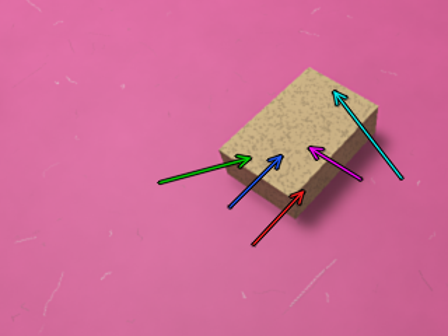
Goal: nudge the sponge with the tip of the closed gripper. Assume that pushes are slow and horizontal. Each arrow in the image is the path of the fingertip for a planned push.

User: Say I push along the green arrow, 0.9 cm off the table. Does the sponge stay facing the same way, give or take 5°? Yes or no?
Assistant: Yes
